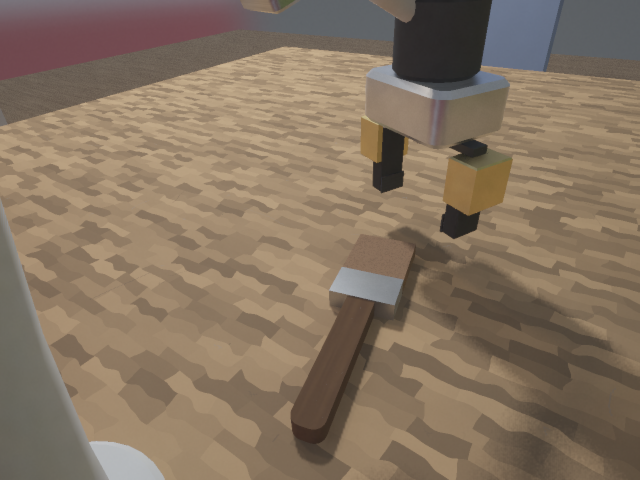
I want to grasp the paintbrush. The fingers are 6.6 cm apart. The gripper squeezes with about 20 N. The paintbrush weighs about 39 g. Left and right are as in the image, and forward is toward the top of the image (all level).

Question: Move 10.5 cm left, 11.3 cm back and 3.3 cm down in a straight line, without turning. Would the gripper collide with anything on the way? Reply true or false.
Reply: true
